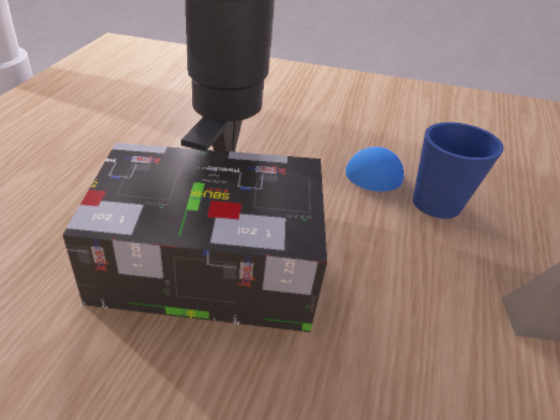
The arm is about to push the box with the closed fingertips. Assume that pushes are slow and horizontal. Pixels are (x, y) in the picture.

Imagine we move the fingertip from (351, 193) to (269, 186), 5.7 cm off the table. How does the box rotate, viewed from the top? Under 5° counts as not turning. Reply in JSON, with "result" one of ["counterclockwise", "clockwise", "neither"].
{"result": "counterclockwise"}
